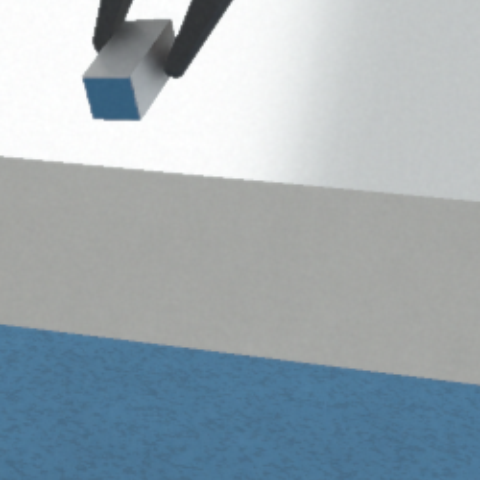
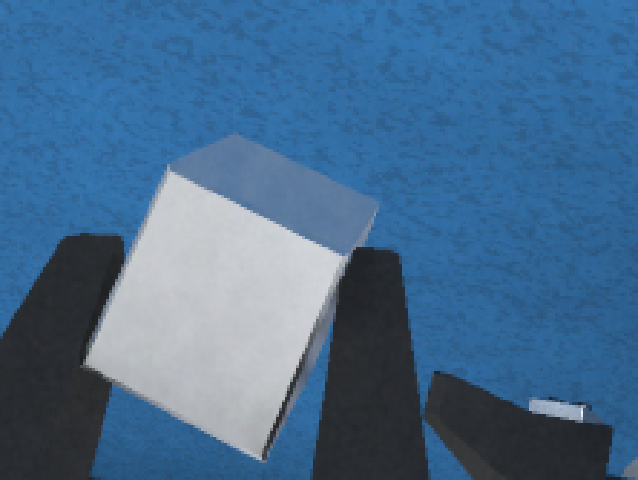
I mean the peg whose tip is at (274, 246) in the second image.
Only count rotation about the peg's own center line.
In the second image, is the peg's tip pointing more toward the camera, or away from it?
away
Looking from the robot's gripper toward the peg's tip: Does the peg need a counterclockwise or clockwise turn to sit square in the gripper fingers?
counterclockwise
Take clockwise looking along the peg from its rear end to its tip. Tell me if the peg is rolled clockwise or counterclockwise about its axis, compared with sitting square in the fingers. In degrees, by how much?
22° clockwise
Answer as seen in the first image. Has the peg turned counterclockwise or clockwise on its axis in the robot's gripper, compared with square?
counterclockwise
